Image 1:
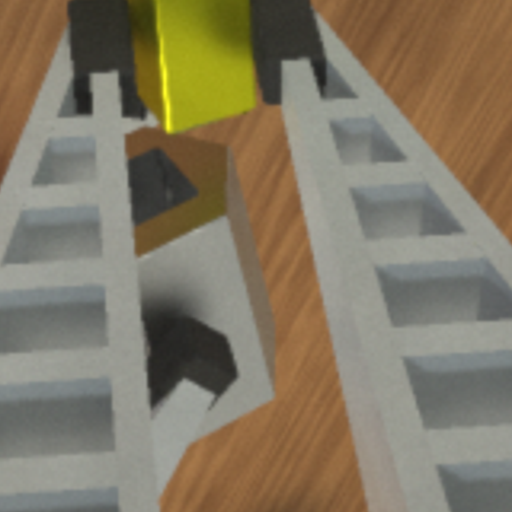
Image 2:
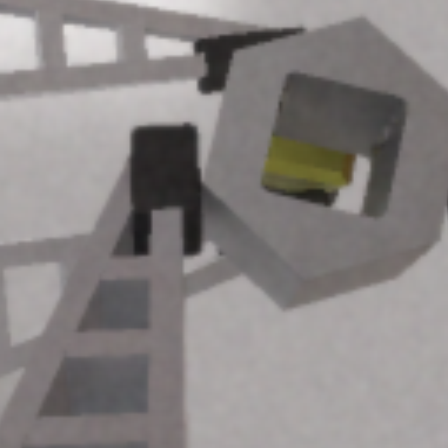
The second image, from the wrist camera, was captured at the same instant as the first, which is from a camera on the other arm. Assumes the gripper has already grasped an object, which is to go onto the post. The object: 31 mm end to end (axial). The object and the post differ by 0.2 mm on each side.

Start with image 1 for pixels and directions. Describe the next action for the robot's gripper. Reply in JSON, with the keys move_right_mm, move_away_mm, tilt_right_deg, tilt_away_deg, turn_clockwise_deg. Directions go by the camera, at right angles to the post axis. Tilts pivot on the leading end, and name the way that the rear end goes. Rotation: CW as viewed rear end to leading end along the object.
{"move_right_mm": 8.7, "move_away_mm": 3.0, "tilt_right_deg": -8, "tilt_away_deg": 0, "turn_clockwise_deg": -3}
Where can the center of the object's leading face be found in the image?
(135, 190)
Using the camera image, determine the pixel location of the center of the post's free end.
(194, 105)
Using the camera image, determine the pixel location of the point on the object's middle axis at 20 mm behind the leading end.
(169, 304)
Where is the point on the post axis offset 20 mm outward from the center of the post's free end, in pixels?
(205, 228)
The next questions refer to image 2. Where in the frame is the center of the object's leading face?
(308, 197)
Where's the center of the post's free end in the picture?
(313, 130)
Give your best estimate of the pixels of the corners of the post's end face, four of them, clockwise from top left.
(280, 83), (359, 98), (345, 177), (266, 162)
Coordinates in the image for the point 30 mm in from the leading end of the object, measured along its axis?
(334, 146)
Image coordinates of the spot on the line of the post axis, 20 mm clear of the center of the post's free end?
(331, 116)
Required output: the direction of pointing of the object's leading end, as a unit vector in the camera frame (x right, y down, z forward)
[-0.01, 0.32, 0.95]
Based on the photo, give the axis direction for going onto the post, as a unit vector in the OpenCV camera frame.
[-0.03, 0.18, 0.98]
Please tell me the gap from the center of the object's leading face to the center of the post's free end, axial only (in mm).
10.3 mm
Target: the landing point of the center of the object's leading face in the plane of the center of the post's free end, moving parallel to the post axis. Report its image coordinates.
(300, 200)
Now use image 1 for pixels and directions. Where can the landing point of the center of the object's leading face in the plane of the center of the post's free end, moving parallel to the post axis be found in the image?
(128, 124)
